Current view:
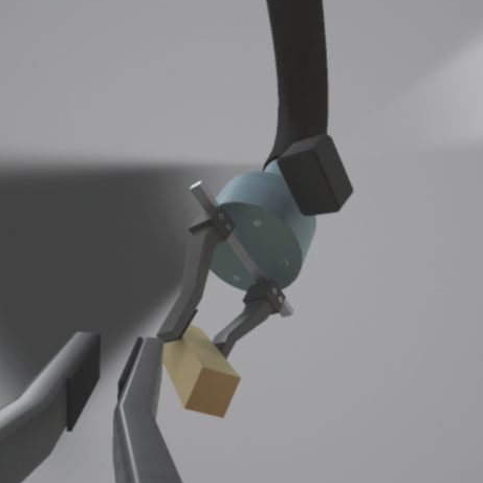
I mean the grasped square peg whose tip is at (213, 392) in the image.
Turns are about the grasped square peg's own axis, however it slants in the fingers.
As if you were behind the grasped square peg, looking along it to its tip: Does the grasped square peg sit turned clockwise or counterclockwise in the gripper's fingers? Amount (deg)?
28.7° clockwise
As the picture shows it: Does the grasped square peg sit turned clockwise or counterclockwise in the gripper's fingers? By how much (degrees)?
28.7° counterclockwise
